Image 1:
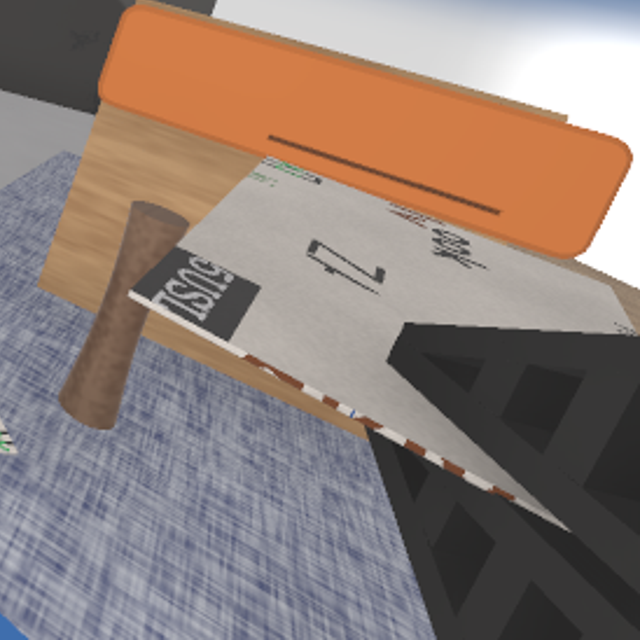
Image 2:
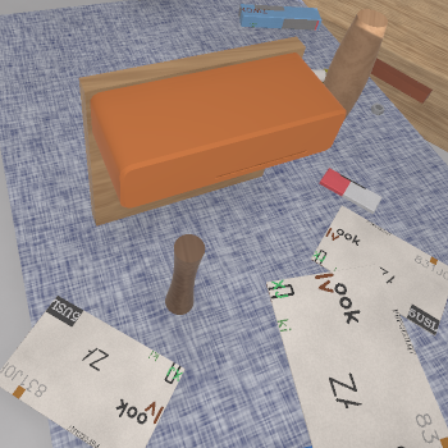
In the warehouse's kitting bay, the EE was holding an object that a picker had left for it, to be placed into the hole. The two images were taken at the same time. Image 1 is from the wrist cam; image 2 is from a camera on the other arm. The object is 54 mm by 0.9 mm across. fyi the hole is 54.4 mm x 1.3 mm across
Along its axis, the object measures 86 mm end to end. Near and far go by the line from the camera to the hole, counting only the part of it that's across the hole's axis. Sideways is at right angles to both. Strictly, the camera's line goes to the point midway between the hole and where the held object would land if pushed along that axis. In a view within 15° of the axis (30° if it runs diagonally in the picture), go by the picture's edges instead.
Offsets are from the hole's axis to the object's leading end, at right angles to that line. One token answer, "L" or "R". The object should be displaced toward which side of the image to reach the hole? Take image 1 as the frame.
R

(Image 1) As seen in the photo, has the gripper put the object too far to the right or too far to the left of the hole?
It has put it too far to the left.

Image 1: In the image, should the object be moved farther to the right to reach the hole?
Yes

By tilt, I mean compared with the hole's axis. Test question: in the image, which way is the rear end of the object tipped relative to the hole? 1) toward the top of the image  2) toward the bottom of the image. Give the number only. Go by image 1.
2

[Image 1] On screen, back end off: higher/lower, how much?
Lower, 2.4°

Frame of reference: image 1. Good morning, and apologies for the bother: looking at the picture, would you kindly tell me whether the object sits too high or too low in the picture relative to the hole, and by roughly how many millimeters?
Too high, by 3.7 mm

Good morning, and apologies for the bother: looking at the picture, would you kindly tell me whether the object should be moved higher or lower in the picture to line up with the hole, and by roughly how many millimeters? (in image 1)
Lower, by 3.7 mm

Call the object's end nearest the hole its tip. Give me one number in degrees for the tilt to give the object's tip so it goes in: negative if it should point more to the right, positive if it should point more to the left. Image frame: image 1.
+12.7°

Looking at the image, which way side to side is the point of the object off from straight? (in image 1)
Right
